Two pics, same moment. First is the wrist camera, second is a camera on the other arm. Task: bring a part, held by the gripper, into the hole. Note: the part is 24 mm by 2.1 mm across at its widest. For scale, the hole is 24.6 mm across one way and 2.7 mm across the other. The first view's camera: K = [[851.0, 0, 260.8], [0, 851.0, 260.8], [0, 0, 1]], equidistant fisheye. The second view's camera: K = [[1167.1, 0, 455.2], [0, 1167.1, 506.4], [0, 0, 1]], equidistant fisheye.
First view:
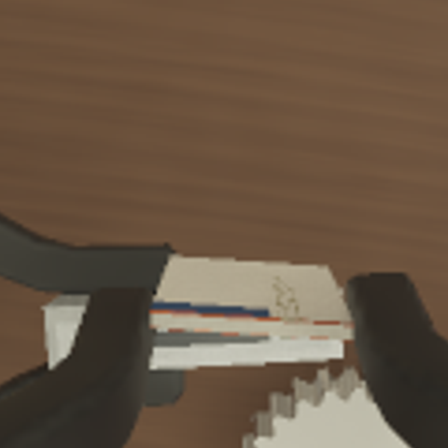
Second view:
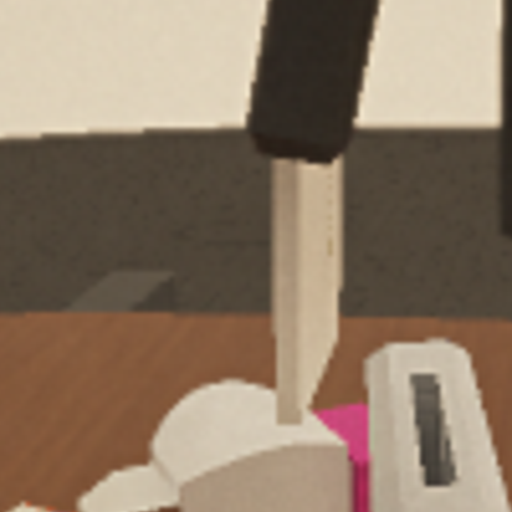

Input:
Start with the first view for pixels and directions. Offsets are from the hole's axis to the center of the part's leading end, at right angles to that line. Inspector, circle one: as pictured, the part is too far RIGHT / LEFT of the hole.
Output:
Right
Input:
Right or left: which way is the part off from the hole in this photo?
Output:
It's off to the right.
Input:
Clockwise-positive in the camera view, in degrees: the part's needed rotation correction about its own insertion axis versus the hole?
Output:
-7°
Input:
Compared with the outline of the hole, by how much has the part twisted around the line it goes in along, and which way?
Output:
Clockwise, 7°.
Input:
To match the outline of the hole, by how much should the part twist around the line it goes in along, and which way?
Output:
Anticlockwise, 7°.
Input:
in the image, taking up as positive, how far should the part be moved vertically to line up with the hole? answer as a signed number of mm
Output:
-11 mm
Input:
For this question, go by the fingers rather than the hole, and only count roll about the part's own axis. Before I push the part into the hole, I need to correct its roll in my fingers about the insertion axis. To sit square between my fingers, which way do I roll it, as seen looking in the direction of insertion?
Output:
Counterclockwise
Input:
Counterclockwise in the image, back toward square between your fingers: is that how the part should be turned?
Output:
Yes
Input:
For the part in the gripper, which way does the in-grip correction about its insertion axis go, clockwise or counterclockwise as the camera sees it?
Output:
counterclockwise
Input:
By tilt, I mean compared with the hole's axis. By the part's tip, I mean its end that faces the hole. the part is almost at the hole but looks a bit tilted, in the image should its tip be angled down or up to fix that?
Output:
its tip should be angled down.
